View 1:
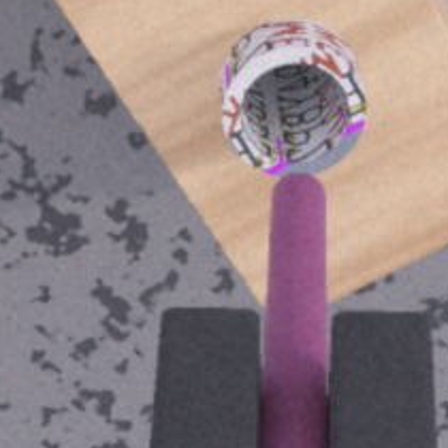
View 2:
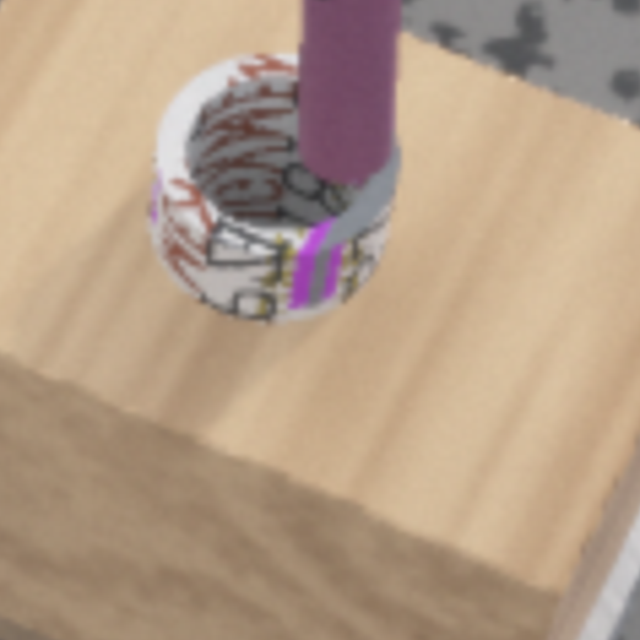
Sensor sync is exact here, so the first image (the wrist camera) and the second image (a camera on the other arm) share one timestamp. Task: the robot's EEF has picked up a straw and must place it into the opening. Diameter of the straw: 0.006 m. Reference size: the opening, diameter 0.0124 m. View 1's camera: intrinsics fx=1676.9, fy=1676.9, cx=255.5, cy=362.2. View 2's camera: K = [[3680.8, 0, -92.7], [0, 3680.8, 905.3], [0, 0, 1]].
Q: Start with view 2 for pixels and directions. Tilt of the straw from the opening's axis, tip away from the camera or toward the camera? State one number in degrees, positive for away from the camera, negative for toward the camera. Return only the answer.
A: 2

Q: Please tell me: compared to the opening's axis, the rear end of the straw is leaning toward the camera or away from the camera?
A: Toward

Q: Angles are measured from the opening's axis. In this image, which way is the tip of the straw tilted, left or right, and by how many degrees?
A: Right, 5 degrees
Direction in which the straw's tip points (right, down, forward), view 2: [0.09, 0.38, 0.92]
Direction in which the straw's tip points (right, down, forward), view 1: [0.03, -0.54, 0.84]
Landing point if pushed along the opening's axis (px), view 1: (293, 162)
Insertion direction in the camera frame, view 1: [-0.05, -0.56, 0.82]
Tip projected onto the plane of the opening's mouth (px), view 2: (332, 218)
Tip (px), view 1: (298, 197)
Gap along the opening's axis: 8.2 mm
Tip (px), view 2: (345, 143)
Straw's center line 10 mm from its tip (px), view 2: (349, 48)
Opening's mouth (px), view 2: (278, 153)

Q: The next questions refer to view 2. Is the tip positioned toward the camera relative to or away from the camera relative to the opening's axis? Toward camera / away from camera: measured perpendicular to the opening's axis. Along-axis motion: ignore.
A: Toward

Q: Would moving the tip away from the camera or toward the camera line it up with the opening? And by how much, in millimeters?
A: Away, 4.4 mm
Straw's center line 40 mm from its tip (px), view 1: (294, 400)

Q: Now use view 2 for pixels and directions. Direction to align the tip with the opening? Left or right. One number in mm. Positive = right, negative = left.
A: -4.2

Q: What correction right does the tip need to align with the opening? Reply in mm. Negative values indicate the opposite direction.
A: -4.2
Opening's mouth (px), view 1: (294, 113)

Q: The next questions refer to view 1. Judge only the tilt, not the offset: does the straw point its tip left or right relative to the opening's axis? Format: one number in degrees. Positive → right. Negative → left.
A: 4
